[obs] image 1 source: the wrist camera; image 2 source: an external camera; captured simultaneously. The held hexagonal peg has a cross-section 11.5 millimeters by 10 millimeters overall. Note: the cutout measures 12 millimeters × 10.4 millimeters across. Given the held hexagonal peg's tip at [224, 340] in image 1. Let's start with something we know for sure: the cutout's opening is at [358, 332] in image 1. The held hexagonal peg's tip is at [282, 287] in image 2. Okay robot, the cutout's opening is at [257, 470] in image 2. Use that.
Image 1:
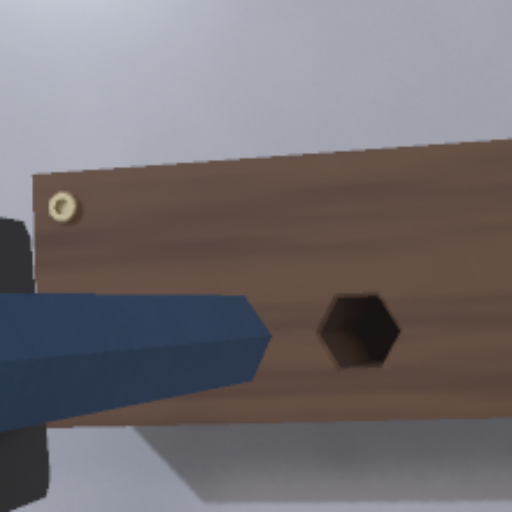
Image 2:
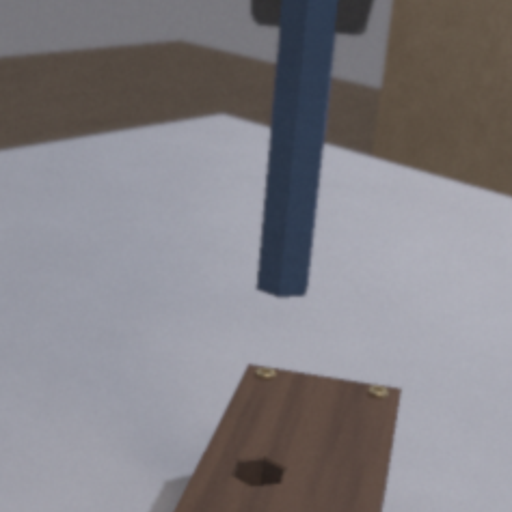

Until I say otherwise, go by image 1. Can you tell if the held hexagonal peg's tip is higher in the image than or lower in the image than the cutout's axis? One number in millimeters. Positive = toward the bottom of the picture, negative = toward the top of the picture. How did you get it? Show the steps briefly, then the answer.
Tip at [224, 340], cutout at [358, 332]
Gap along the axis ≈ 39.3 mm
Pushed straight in, it lands at [312, 332]
Its miss has a component of 0.2 px toward the top of the picture
Scale that way ≈ 6.91 px/mm
Offset = 0.2 / 6.91 = 0.0 mm
Answer: 0.0
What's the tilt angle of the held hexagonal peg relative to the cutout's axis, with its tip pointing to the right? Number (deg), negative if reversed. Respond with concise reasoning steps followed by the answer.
Tip at [224, 340]
50 mm back along its center line: [18, 360]
If it were straight, that would be at [18, 360]
The difference has a component of 0.0 px to the right
At about 11.56 px/mm, that's 0.0 / 11.56 = 0.0 mm
Its back end leans asin(0.0 / 50) = 0° that way
Answer: 0
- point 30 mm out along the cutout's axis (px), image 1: [303, 338]
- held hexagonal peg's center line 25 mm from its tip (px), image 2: [294, 167]
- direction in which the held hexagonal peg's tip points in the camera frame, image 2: [-0.08, 0.91, 0.41]
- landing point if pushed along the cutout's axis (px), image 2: [265, 455]
